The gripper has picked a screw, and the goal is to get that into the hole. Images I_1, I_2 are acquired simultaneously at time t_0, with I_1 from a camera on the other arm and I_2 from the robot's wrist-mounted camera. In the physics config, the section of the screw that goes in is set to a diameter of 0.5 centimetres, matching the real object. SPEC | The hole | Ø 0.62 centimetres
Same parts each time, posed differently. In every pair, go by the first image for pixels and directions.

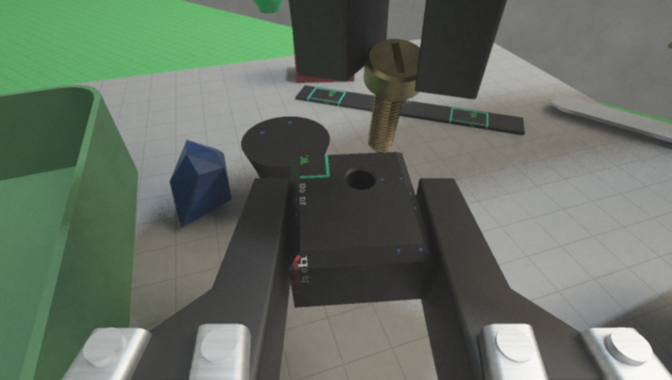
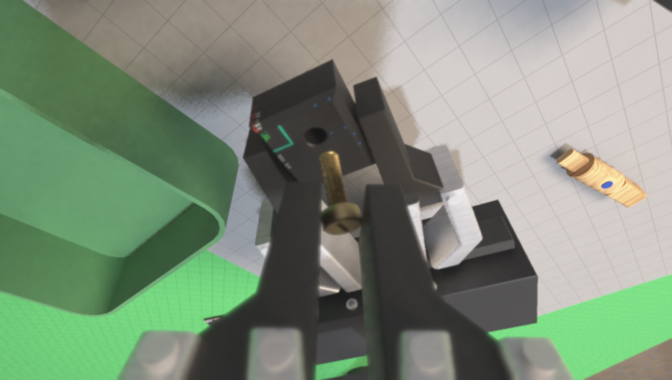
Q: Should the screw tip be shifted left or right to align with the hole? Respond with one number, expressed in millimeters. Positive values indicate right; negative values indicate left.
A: -3.2
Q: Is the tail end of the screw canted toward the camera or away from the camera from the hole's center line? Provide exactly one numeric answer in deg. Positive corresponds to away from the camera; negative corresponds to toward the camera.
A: -14
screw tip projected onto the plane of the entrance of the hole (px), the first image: [375, 178]

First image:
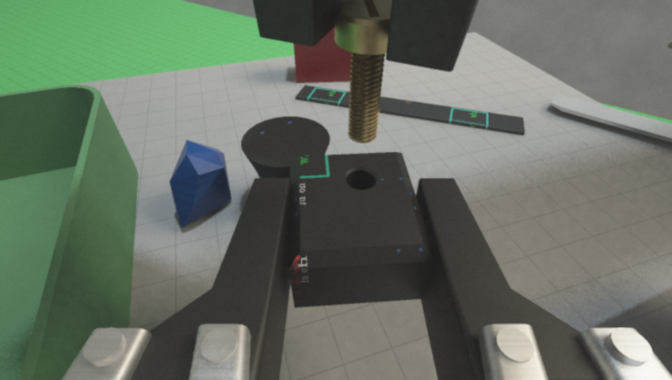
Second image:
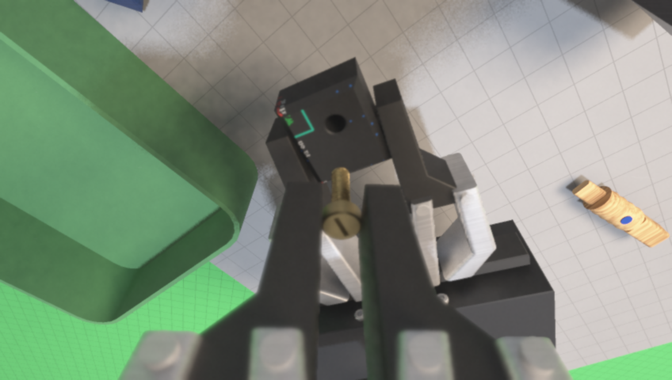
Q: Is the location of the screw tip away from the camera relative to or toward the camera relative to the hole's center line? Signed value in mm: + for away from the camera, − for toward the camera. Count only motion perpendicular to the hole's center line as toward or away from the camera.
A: -6.5
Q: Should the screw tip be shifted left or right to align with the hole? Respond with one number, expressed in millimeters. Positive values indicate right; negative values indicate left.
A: 0.3
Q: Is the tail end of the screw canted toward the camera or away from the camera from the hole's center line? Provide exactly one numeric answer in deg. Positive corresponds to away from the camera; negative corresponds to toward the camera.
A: 0
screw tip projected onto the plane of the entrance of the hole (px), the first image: [357, 200]

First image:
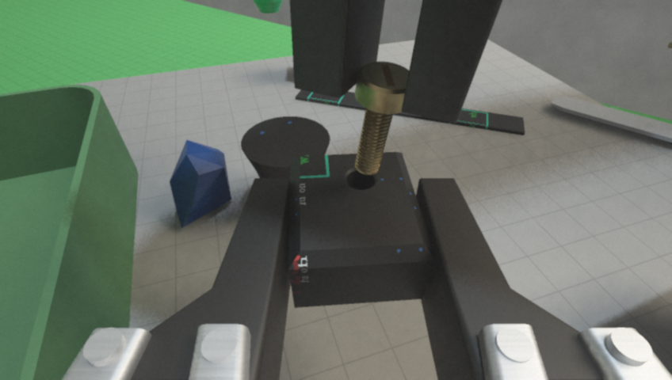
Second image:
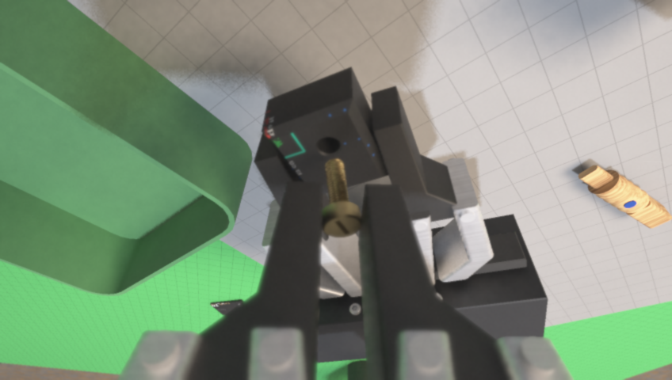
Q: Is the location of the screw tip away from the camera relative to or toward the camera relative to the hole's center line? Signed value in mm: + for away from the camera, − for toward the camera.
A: -2.1
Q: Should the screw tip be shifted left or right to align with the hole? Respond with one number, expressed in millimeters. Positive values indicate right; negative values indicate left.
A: -1.1
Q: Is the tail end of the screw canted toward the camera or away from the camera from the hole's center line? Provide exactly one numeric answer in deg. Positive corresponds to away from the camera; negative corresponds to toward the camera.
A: -2
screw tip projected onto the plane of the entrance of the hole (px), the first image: [365, 185]

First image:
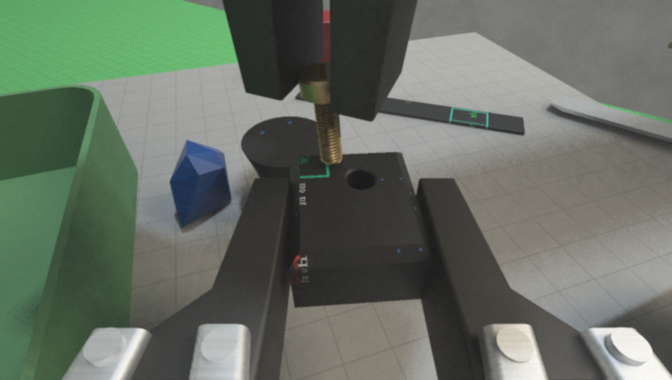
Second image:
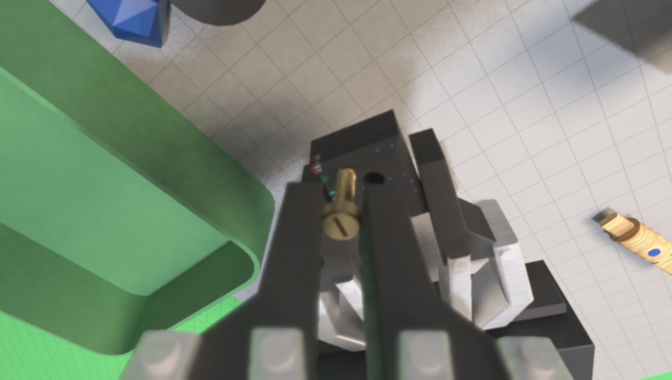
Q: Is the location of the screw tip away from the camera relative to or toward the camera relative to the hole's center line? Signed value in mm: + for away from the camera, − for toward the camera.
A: 5.2
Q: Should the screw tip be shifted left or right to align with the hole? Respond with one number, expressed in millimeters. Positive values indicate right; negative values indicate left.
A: 6.5
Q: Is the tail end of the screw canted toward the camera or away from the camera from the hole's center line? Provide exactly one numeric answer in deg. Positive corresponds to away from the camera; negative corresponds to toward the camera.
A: 3
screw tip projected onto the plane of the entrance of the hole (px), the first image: [331, 161]

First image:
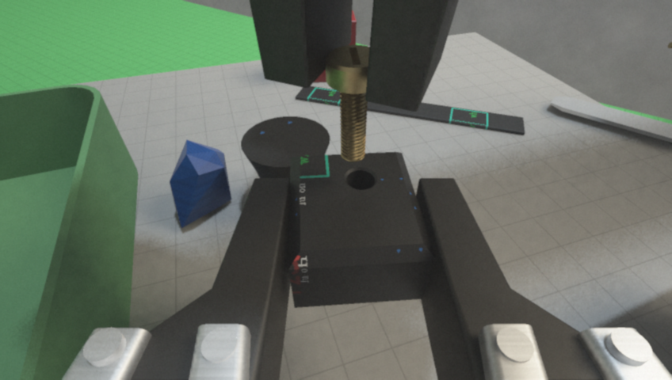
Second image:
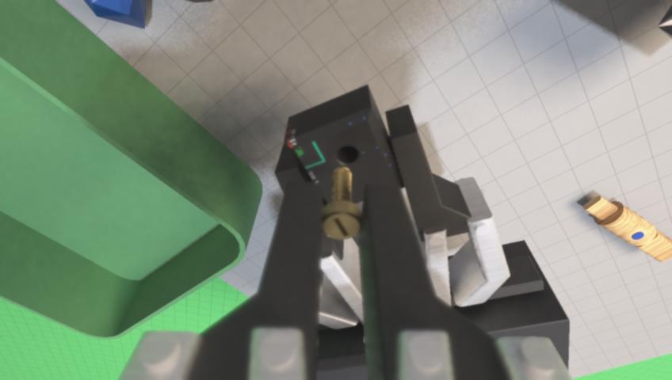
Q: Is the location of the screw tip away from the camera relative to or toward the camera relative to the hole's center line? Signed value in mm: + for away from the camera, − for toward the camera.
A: -0.6
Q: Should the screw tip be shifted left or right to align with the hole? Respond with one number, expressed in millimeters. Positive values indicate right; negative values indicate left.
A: 1.9
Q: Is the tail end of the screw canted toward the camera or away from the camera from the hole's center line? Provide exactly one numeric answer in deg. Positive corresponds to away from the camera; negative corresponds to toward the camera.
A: 1
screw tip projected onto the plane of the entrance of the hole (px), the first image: [351, 179]
